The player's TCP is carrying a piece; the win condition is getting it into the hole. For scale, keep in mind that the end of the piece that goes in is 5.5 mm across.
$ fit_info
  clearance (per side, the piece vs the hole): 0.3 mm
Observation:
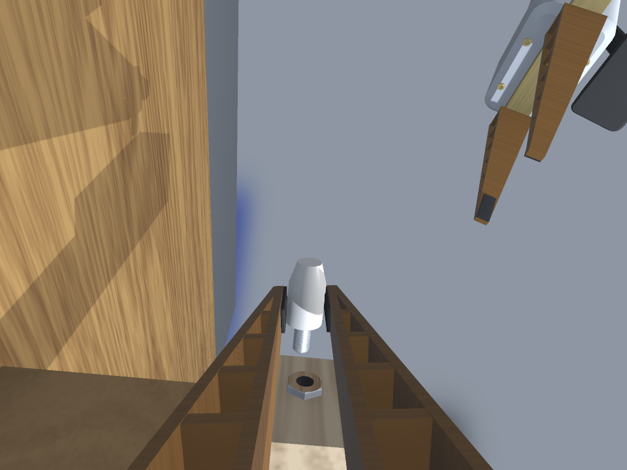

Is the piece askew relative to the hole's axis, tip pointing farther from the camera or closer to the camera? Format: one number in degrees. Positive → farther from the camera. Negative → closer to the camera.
3

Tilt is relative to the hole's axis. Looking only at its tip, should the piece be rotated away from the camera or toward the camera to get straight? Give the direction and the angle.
Toward the camera, 3°

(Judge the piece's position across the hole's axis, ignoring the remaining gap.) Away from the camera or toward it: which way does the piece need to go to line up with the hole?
toward

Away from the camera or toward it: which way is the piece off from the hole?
away

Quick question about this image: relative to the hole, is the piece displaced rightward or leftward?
It's displaced leftward.

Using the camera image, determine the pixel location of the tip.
(300, 350)

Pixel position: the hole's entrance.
(304, 381)

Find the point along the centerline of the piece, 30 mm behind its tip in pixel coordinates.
(309, 267)

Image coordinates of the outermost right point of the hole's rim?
(314, 382)

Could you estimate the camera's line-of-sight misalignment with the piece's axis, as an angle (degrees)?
57°

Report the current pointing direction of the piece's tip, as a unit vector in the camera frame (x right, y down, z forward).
[-0.10, 0.95, 0.28]

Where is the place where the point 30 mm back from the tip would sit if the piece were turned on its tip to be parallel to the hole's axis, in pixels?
(310, 265)

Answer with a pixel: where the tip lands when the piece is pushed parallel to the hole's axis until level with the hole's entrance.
(297, 377)
